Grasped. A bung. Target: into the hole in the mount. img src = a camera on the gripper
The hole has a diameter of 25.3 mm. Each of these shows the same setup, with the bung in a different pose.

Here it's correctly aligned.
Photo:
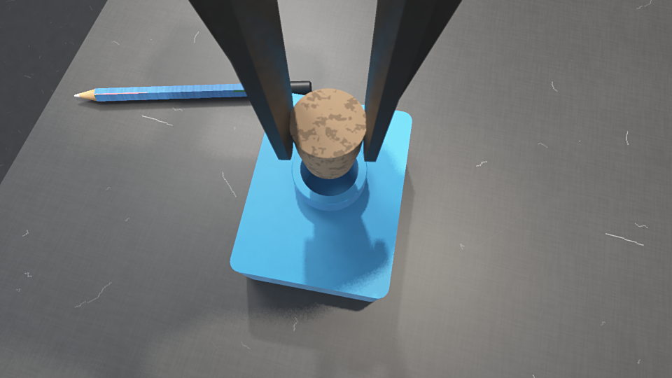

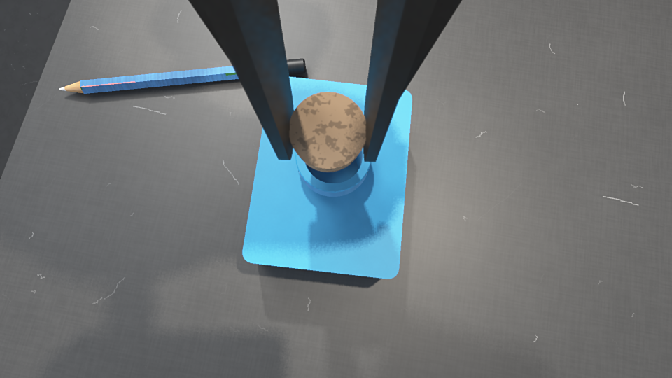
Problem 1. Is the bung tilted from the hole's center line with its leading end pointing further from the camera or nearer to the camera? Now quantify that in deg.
Further, 7°
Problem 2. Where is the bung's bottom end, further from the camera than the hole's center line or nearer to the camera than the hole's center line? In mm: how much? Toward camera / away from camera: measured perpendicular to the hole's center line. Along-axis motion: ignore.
Nearer, 0.4 mm
